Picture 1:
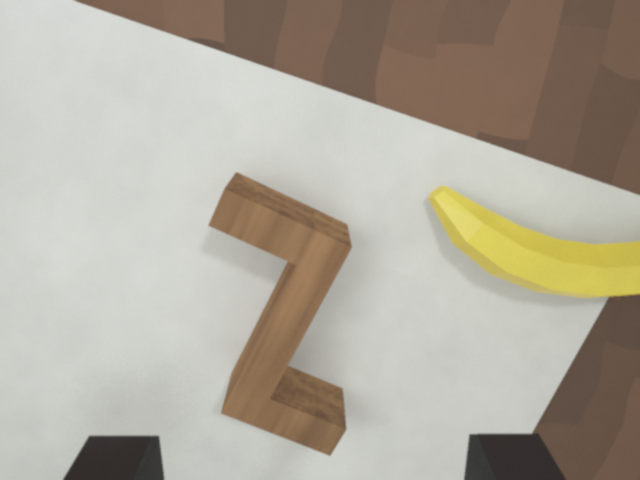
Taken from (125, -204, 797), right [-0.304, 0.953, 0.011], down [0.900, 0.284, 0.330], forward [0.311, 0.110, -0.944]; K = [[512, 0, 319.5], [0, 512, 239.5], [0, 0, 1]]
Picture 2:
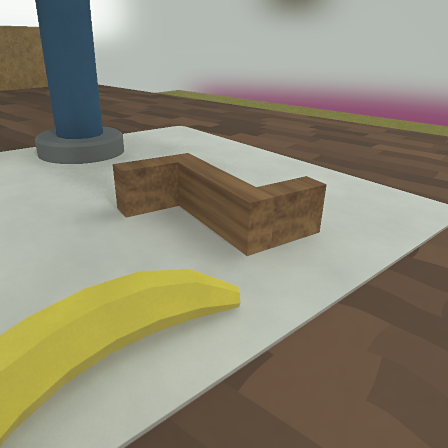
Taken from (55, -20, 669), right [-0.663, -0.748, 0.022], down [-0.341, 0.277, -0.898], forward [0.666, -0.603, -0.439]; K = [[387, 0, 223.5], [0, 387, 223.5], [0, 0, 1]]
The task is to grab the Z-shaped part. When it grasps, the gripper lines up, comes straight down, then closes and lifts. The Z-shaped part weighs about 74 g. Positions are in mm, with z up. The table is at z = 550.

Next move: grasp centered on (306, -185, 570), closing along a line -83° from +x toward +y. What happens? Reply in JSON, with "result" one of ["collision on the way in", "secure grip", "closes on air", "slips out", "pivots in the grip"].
{"result": "collision on the way in"}
